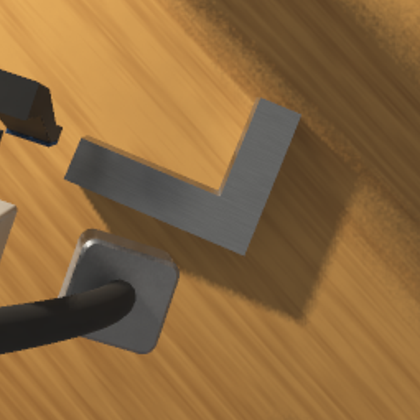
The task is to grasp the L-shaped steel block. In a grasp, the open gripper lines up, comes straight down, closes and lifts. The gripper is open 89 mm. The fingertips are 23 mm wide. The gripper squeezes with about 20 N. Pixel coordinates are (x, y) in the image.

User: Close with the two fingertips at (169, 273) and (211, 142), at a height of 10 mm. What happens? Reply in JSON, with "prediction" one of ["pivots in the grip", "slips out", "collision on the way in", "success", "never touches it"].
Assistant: {"prediction": "success"}
